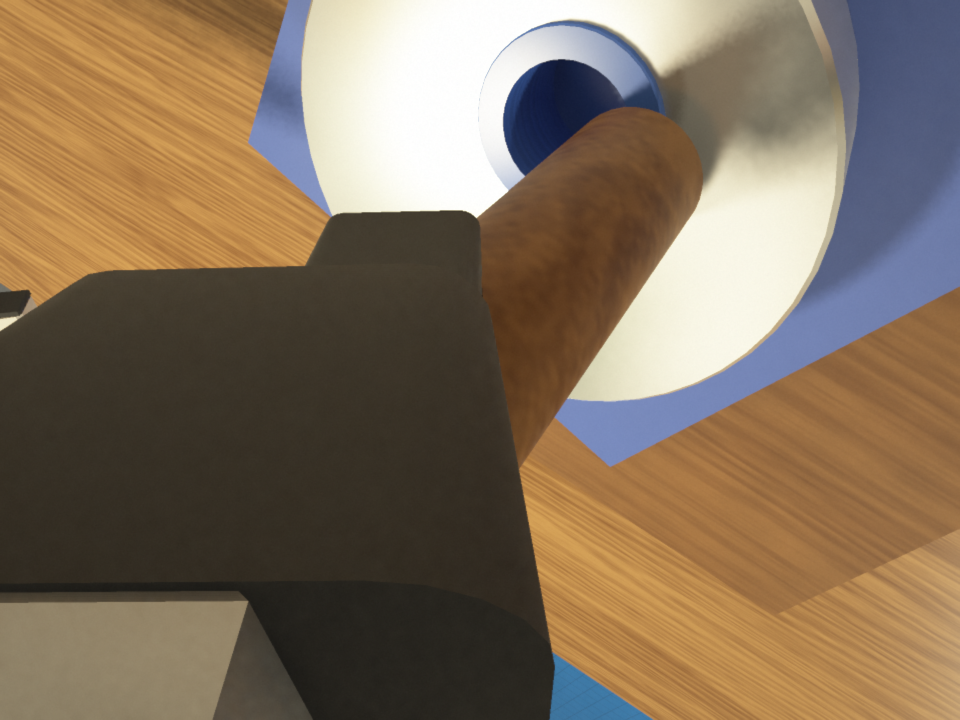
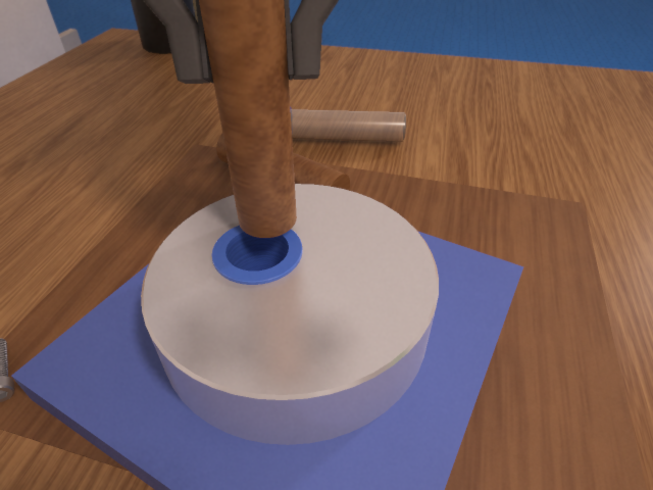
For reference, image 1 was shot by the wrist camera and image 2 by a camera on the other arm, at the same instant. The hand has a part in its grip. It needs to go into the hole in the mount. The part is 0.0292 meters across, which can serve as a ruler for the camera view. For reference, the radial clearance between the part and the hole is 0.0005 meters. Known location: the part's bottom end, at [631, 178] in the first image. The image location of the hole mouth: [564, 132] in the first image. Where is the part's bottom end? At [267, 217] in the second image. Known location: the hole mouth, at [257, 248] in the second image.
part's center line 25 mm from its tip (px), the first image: [583, 231]
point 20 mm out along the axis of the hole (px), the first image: [526, 168]
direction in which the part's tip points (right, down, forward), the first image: [0.51, -0.58, 0.64]
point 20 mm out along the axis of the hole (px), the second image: [252, 216]
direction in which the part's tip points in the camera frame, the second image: [0.00, 0.71, 0.70]
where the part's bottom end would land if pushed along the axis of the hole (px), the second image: [268, 225]
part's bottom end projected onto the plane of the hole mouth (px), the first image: [638, 169]
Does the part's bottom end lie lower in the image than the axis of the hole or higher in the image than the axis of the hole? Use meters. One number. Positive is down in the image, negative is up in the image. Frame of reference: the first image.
0.005
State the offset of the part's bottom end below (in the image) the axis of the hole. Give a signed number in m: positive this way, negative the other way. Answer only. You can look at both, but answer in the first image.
0.005
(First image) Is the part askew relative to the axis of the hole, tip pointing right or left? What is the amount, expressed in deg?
right, 3°
